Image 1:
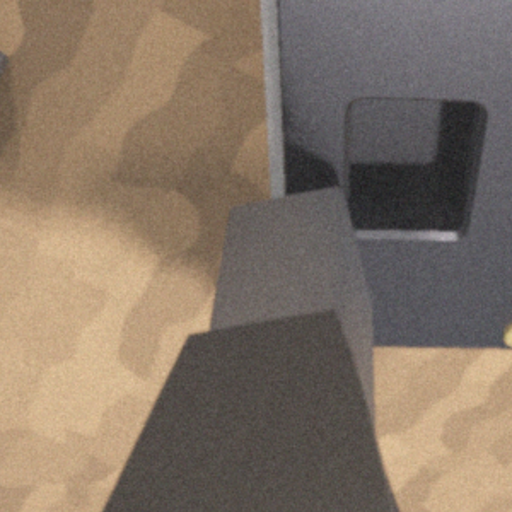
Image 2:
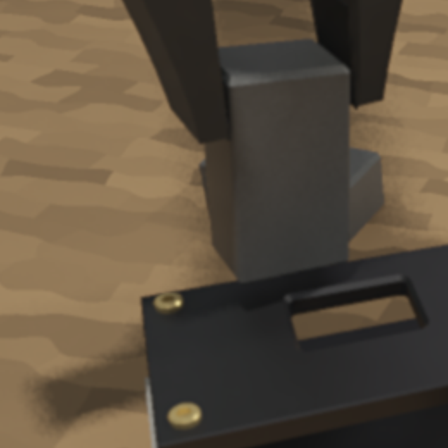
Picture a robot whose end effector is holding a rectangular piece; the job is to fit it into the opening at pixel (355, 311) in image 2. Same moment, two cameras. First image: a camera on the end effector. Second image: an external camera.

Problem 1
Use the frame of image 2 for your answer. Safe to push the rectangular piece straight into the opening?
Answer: No. Tilt the rectangular piece's rear end 6 degrees to the left and 2 degrees toward the viewer, pivoting on its tip. Twist it 13 degrees clockwise, as seen from its rear end. Move the rectangular piece 13 mm to the right and 15 mm toward the viewer. Then slide it straight in.
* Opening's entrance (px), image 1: x=411, y=173
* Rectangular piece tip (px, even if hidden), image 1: x=303, y=254
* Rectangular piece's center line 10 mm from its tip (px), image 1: x=301, y=295
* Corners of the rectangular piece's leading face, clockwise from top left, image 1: x=237, y=207, x=335, y=189, x=364, y=298, x=275, y=312
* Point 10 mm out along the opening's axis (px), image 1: x=417, y=215
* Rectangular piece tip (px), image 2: x=281, y=256
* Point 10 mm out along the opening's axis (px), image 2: x=350, y=271
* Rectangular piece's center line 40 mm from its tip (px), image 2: x=274, y=75
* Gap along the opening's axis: 6 mm
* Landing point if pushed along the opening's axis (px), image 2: x=284, y=278
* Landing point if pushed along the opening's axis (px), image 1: x=303, y=230
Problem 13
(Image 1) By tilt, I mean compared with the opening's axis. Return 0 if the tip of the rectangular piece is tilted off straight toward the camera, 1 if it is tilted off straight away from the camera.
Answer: 1
